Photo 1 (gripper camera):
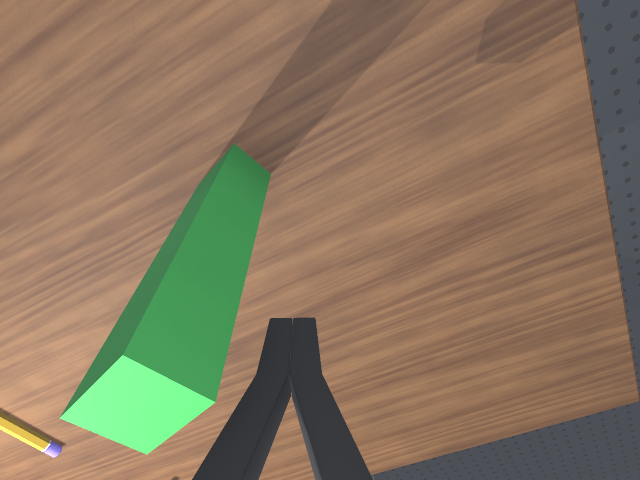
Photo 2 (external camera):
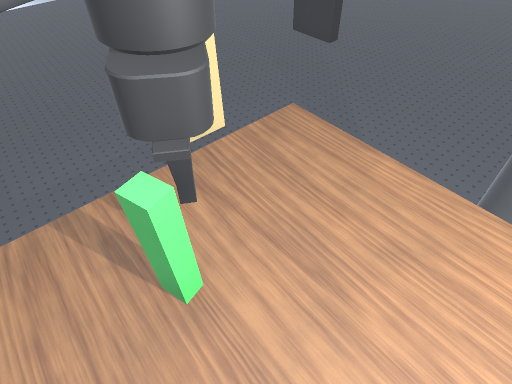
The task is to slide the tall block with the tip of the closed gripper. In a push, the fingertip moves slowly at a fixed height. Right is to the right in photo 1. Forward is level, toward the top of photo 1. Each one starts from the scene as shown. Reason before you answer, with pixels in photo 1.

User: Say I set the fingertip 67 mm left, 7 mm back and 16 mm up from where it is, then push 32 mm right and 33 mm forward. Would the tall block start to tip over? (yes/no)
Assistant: Center of mass: (203, 251)
Path: (86, 383) to (161, 307)
The push is 98 mm up, and the edge of the base is 15 mm past the center of mass.
Tipping takes table friction over about 0.2, and most tables have more.
Answer: yes

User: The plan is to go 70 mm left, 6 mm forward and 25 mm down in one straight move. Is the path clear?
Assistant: Path of the gripper's tip: (293, 330) to (119, 275)
Height above the table: 82 mm to 57 mm
After 13 mm, a finger hits the tall block at (152, 448).
Answer: No.
